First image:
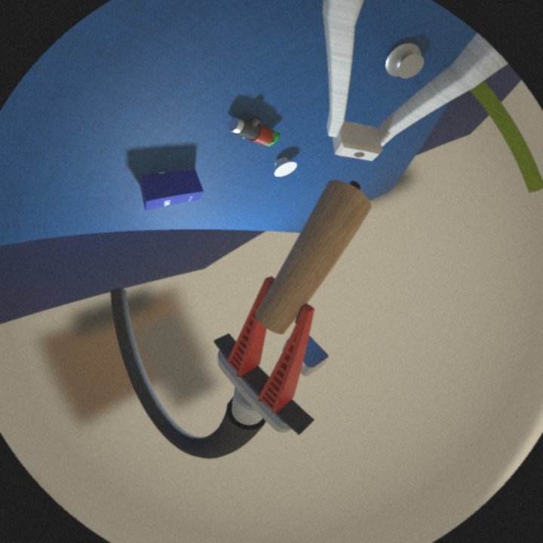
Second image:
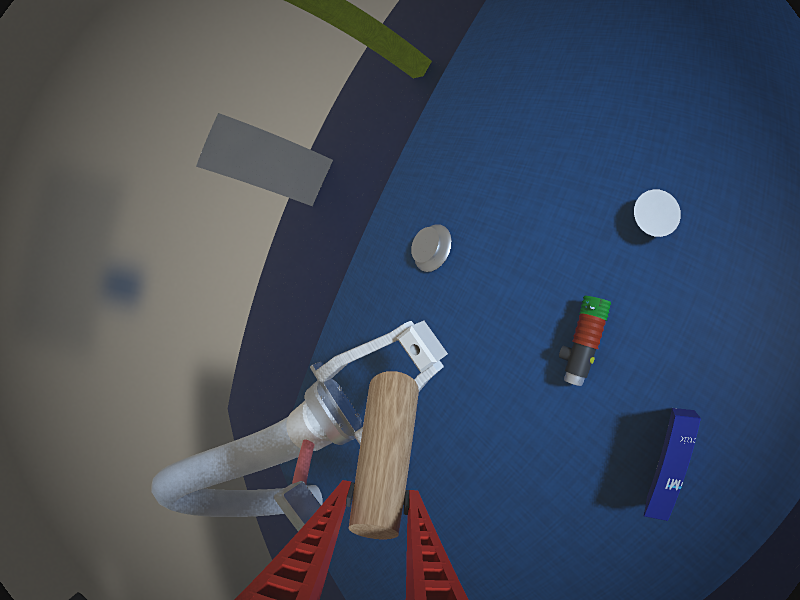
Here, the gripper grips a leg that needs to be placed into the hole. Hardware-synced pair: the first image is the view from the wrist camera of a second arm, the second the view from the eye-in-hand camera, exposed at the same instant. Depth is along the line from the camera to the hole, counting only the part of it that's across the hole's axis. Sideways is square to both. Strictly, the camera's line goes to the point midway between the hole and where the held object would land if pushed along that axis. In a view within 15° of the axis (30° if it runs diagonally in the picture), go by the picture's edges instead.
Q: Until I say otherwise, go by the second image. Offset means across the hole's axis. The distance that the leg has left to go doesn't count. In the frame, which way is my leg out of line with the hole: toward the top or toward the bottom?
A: bottom
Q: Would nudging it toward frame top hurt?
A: No
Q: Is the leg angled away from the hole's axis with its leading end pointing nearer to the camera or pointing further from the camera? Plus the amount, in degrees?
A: 7 degrees further
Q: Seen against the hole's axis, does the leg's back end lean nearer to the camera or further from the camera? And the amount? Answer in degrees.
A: 7 degrees nearer
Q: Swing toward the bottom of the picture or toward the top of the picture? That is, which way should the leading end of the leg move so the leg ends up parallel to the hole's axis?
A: Down
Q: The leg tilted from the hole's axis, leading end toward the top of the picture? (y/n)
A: Yes
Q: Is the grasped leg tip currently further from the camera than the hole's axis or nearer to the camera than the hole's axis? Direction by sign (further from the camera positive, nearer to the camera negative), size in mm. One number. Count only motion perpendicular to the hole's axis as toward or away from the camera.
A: 7.4
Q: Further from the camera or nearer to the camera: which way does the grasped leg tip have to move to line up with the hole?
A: Nearer
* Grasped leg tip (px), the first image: [355, 184]
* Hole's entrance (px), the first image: [359, 154]
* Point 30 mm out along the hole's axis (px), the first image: [364, 191]
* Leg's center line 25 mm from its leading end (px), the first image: [338, 215]
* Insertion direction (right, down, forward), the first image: [0.00, -1.00, -0.06]
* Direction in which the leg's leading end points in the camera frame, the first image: [0.52, -0.84, -0.12]
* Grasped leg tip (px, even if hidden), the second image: [395, 379]
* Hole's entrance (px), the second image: [414, 349]
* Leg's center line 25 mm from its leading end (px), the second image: [391, 406]
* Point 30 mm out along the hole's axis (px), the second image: [393, 361]
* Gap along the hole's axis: 28.8 mm
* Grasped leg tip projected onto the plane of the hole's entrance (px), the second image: [415, 366]
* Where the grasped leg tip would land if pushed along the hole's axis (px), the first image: [350, 147]
